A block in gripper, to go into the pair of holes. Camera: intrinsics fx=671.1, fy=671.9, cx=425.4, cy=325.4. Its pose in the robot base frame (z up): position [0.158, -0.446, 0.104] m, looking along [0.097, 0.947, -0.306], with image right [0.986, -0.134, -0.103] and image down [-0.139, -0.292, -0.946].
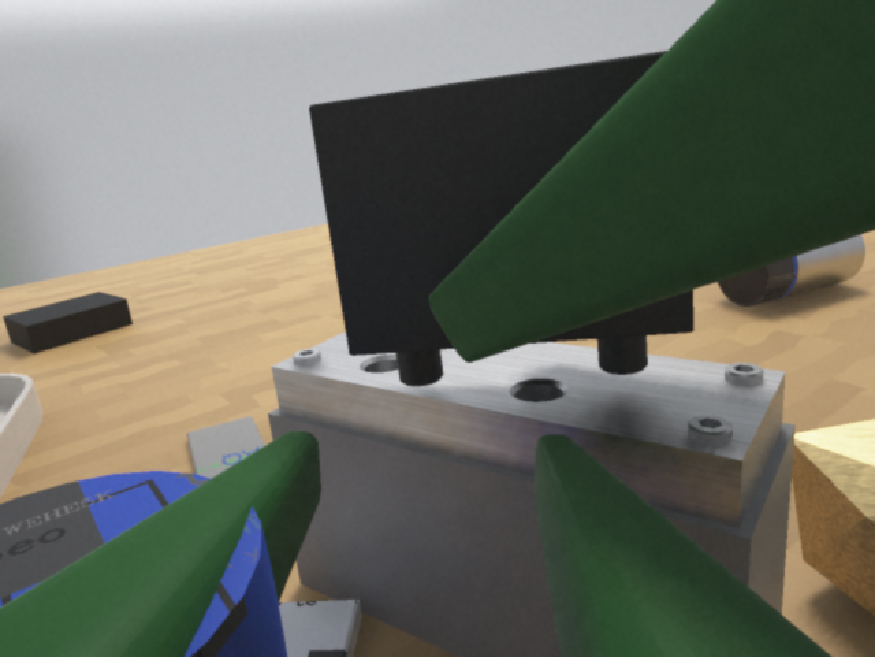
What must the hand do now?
Tilt the block's tail end 3° to the near side, pivoting on its lower end. Roll it 25° clockwise, as seen from its tail end. Move the block 12 mm left and 9 mm to the far side. Then push it straight in.
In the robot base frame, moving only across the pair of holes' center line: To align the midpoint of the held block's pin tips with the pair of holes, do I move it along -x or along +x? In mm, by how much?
10 mm -x
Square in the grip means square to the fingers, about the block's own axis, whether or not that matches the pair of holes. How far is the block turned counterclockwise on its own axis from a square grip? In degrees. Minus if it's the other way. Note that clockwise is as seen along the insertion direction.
25
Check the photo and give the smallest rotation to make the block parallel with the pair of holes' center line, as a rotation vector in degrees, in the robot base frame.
[3, 1, 0]
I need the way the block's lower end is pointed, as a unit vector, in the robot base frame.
[0.02, -0.06, -1.00]
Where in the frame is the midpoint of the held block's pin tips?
(519, 374)
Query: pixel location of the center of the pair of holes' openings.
(455, 375)
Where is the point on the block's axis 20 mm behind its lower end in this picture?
(508, 262)
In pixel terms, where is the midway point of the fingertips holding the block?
(497, 301)
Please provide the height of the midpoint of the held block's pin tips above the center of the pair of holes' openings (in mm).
3
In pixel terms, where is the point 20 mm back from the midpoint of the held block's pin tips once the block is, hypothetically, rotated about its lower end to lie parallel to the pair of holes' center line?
(512, 262)
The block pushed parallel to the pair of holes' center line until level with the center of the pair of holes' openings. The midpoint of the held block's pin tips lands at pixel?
(520, 389)
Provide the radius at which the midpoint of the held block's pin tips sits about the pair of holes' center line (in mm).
15
